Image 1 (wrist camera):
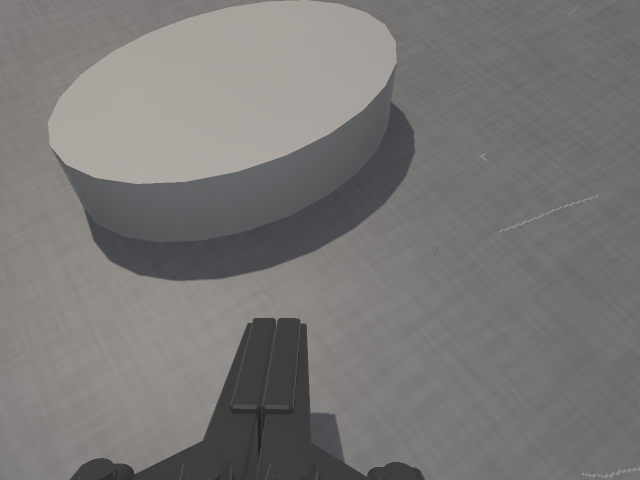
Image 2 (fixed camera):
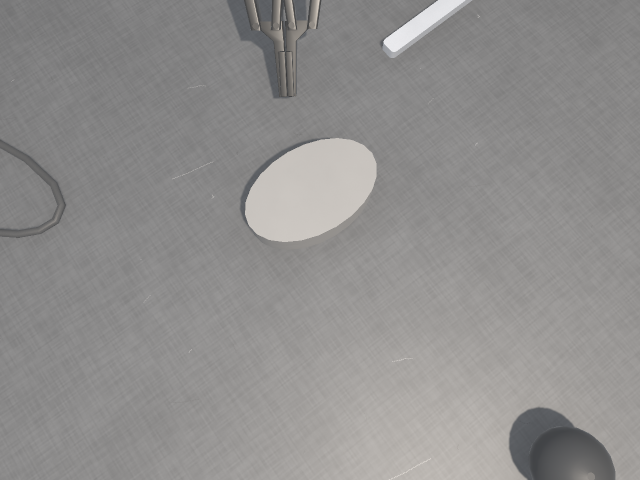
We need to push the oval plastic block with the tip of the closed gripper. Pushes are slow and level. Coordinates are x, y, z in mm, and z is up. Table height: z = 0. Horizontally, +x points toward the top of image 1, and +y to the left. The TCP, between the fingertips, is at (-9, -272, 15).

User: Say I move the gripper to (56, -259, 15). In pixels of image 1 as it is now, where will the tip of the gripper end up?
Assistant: (242, 155)

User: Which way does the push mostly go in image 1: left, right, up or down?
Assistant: up

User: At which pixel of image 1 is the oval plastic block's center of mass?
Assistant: (237, 113)

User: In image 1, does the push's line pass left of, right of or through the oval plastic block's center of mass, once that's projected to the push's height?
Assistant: Through it

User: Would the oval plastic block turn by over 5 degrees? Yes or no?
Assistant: No

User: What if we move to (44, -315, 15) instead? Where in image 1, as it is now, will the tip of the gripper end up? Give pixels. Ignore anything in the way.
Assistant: (437, 186)
